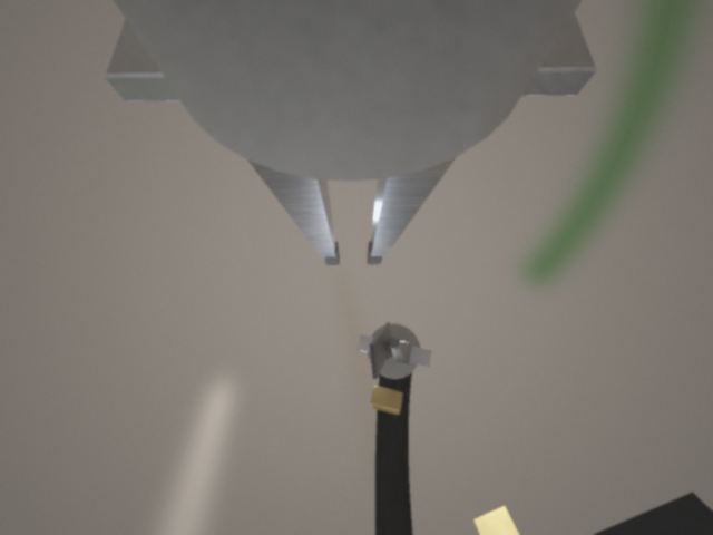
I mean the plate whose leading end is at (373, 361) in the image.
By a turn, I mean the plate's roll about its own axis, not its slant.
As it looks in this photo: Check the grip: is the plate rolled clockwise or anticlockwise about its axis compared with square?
anticlockwise
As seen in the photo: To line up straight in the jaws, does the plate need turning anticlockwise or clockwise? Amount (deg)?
16° clockwise
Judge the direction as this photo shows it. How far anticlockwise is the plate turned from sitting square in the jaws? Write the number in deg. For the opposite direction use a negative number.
16
